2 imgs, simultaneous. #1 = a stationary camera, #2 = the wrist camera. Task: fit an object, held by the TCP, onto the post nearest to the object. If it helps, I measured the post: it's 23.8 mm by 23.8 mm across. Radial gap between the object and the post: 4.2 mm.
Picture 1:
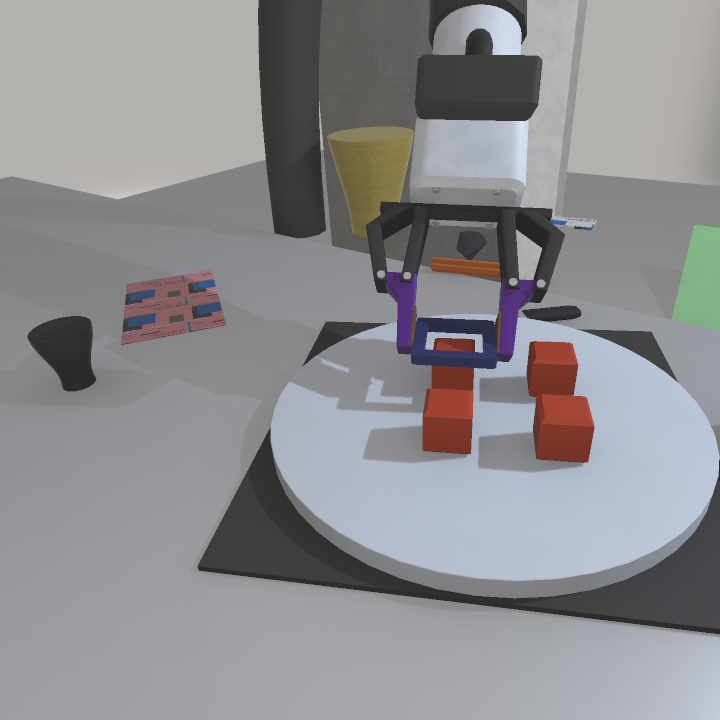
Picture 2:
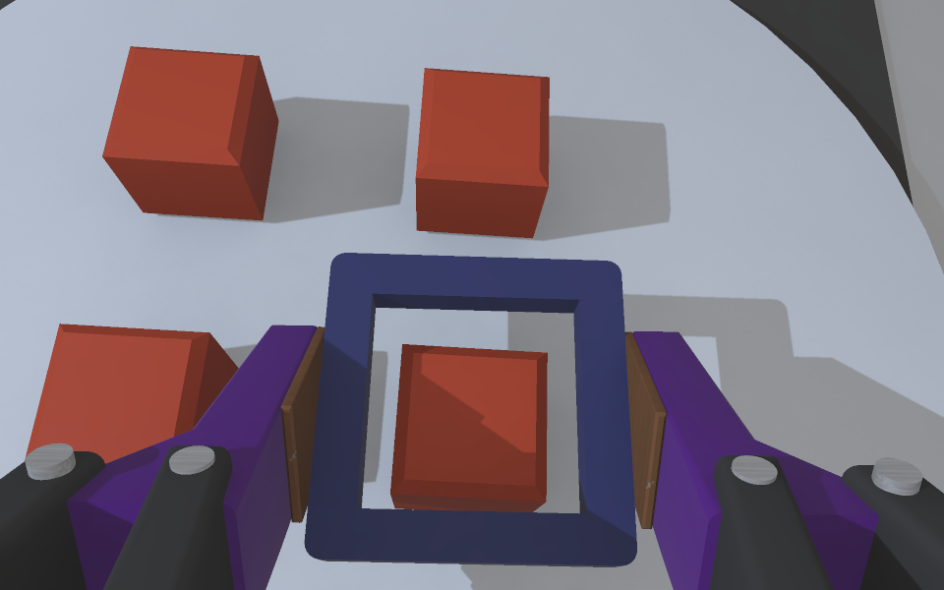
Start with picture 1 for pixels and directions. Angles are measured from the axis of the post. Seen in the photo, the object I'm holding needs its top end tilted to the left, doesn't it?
Yes

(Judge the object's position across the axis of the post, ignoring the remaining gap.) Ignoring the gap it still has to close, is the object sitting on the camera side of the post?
Yes
